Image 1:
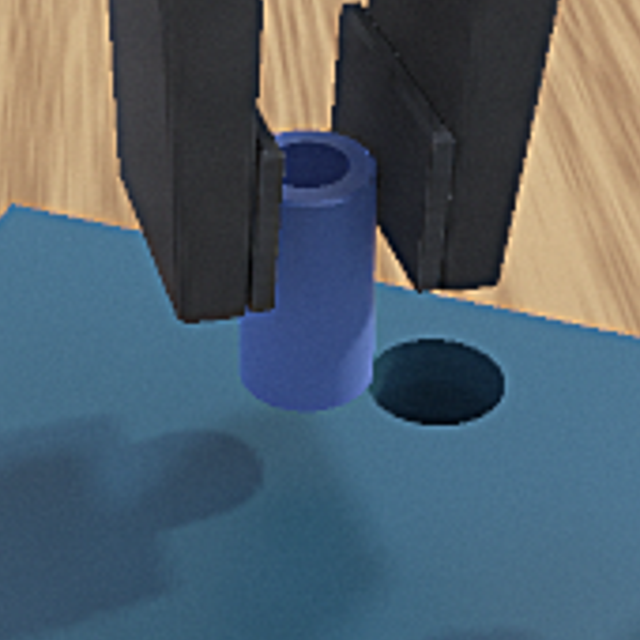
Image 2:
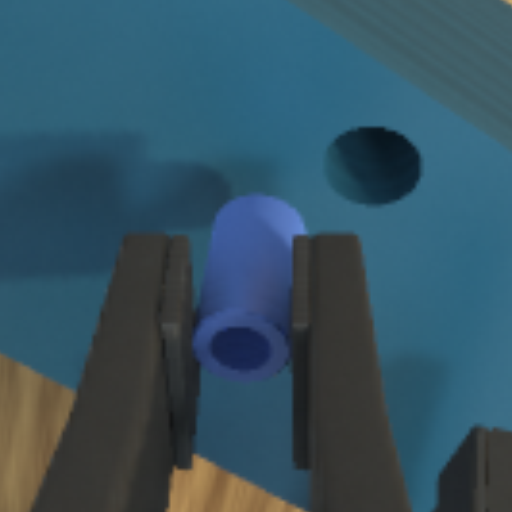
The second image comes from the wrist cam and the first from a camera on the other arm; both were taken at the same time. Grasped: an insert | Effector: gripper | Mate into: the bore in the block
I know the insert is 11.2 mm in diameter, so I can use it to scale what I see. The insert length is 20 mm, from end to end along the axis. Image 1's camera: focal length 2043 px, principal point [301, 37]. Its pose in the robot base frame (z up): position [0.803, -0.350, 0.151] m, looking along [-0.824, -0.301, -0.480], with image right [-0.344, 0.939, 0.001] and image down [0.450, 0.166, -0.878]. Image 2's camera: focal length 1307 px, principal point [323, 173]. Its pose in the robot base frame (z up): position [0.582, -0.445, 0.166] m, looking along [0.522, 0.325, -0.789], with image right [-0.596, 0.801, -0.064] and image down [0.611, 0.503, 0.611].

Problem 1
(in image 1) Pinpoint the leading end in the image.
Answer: [306, 368]

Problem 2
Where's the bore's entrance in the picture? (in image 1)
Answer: [435, 381]

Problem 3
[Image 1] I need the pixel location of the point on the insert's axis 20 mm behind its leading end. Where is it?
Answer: [306, 165]

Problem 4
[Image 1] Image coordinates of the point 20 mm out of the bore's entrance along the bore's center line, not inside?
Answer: [443, 191]

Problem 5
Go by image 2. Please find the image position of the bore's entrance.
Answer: [372, 166]

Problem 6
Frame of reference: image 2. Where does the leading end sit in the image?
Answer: [259, 230]

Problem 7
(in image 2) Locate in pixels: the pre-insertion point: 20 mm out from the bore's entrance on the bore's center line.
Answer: [366, 275]

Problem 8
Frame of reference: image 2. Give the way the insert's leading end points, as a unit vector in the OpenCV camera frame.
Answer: [0.06, -0.61, 0.79]

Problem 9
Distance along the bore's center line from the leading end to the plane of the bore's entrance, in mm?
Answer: 8 mm

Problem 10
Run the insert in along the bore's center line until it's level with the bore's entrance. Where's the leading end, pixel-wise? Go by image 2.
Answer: [265, 191]

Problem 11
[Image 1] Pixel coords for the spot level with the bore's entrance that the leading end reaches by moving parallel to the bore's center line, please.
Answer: [305, 441]

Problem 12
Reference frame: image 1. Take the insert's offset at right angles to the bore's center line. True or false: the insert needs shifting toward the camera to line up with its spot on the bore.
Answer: False
